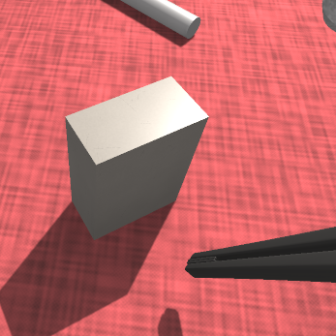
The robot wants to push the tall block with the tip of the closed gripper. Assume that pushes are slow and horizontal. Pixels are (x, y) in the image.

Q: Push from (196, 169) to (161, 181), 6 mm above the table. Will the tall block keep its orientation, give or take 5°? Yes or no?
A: Yes
